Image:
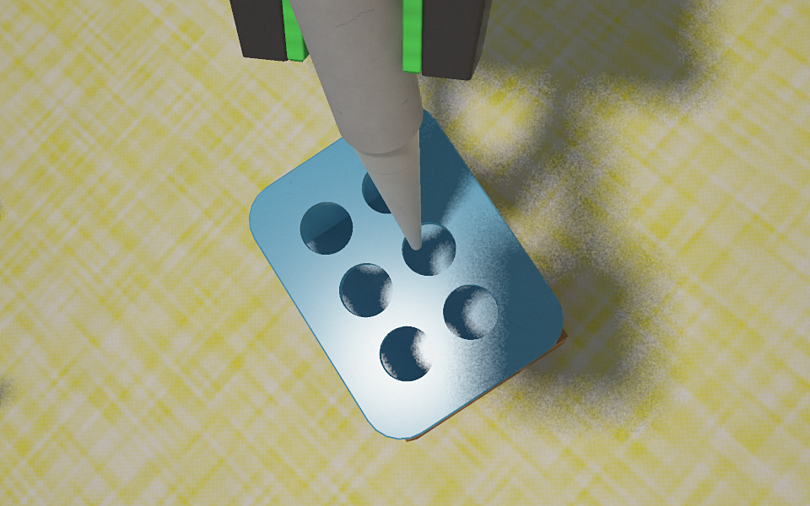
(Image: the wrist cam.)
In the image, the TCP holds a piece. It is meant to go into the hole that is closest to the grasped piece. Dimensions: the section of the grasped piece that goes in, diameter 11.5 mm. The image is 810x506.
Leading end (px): [416, 244]
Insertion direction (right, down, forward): [0.09, 0.12, 0.99]
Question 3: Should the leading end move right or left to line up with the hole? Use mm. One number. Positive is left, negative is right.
-2.1
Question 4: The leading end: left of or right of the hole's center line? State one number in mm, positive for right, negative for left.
-2.1
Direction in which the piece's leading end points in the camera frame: [0.12, 0.38, 0.92]
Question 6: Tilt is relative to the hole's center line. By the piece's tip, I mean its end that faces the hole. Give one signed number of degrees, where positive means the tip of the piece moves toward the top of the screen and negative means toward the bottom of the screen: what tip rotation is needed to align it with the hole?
16
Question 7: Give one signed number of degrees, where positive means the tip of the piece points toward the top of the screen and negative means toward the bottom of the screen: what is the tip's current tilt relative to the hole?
-16
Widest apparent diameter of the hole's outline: 54 px
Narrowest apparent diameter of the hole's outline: 54 px
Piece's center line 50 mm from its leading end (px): [379, 114]
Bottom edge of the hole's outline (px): [429, 275]
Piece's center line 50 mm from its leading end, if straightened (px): [389, 201]
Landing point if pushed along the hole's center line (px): [419, 250]
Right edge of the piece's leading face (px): [421, 244]
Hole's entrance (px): [428, 248]
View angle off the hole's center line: 8°
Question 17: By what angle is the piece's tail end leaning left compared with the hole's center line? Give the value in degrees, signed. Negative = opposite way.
2
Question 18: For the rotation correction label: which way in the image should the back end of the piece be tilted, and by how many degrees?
Right, 2°
